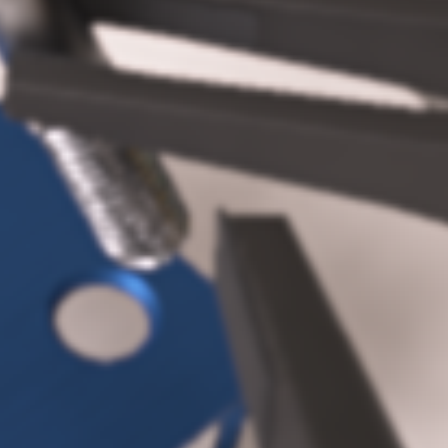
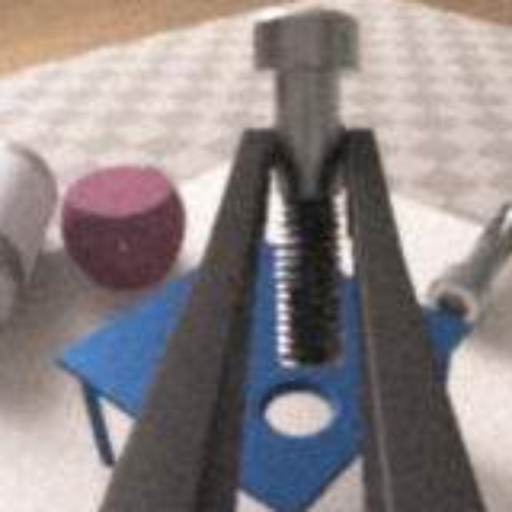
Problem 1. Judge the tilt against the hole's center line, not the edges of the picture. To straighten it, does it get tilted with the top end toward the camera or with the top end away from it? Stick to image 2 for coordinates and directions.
Top toward
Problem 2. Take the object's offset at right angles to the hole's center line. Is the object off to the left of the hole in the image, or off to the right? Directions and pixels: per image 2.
It's off to the right.
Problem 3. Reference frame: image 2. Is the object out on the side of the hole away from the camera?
No
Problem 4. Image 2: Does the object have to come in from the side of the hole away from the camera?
No
